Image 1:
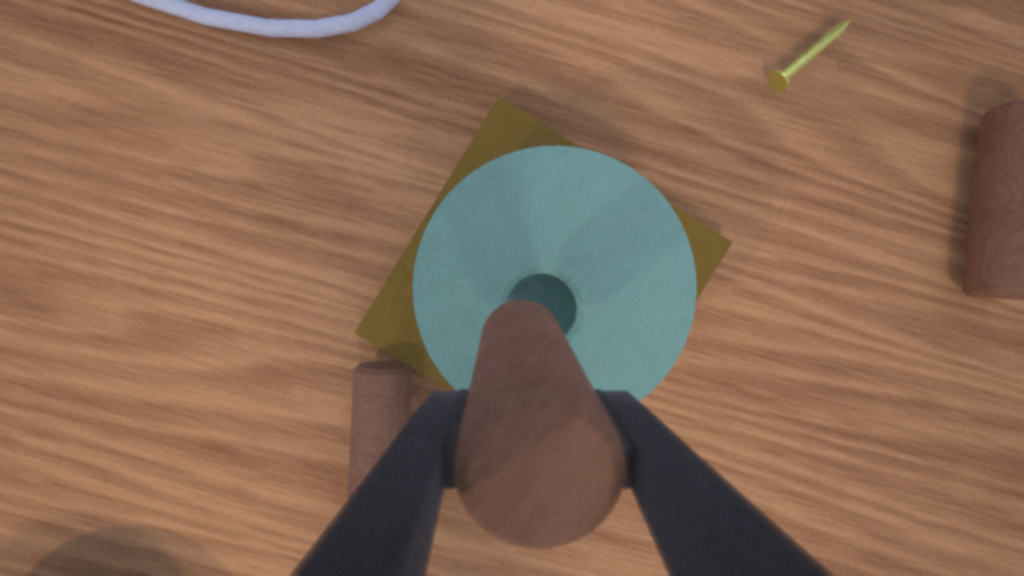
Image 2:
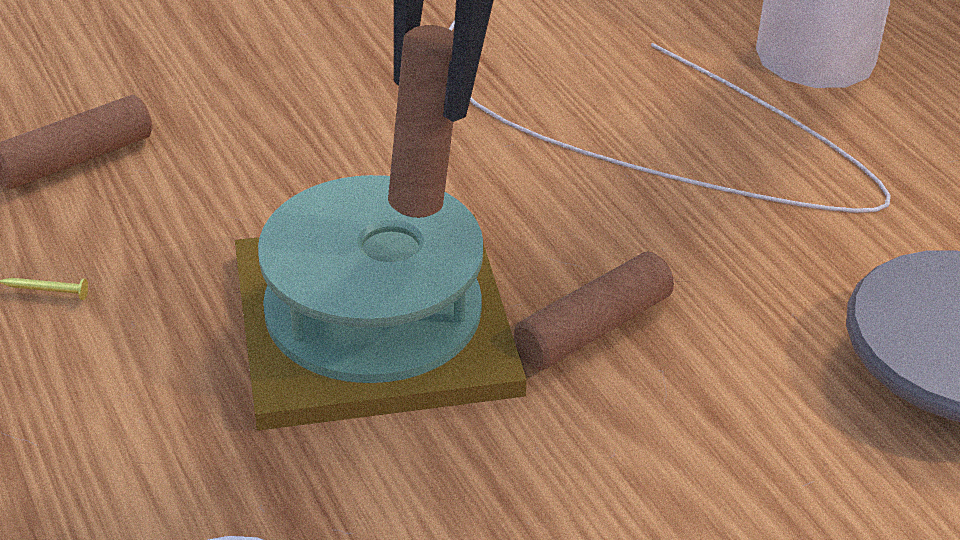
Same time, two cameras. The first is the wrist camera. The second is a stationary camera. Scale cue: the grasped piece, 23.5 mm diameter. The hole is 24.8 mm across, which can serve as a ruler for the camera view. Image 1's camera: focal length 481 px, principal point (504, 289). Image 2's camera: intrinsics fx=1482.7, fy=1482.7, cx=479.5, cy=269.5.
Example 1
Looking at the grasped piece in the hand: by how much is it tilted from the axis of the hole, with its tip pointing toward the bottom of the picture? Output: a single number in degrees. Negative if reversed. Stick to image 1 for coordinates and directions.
-6
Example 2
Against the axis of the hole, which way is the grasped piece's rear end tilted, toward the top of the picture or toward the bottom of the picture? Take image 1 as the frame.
down
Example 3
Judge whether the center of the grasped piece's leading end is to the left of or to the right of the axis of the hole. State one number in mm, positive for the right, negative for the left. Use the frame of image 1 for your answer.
-8.3
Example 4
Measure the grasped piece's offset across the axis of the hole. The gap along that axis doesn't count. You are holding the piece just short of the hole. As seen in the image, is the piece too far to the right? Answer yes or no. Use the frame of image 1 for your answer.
No
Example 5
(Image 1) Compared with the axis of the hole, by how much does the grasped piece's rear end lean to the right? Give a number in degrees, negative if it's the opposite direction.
-1
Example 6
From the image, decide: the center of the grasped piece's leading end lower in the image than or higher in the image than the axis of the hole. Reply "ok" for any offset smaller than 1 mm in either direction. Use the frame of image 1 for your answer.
lower
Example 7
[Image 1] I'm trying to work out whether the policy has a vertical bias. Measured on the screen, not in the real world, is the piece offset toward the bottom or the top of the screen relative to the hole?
Bottom
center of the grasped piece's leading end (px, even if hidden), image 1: (520, 337)
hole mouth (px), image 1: (542, 309)
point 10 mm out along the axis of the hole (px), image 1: (545, 311)
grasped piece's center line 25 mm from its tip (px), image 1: (524, 361)
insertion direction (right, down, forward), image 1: [-0.02, -0.02, 1.00]
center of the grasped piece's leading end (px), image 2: (415, 204)
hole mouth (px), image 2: (390, 240)
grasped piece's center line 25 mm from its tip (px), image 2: (420, 154)
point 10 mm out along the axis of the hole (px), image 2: (390, 222)
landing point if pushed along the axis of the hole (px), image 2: (415, 243)
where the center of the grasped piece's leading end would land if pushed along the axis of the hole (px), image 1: (517, 330)
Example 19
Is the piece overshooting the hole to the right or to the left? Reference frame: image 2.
right
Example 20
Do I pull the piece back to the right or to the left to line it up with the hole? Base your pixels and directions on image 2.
left
